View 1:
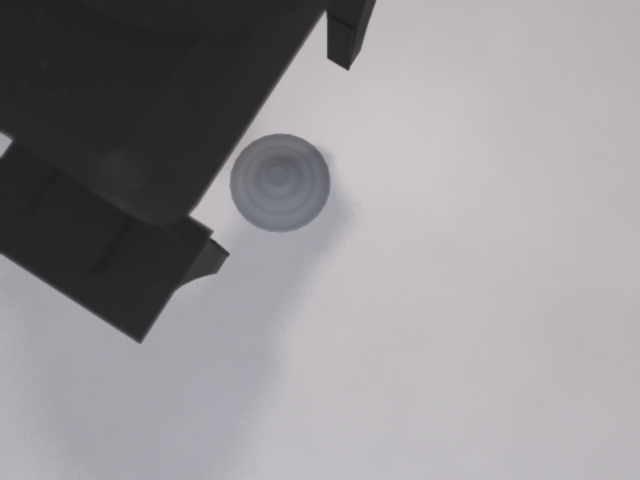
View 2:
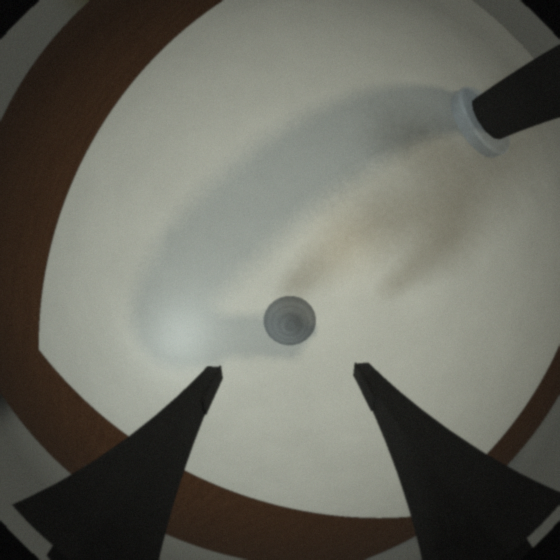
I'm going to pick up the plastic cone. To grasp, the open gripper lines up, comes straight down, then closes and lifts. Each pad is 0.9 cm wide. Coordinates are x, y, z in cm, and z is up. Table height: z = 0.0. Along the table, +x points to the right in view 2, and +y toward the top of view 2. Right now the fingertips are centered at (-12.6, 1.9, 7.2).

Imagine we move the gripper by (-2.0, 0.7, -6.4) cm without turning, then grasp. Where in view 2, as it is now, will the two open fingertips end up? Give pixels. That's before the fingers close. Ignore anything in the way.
(218, 323) and (309, 321)

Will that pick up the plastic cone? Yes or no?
No
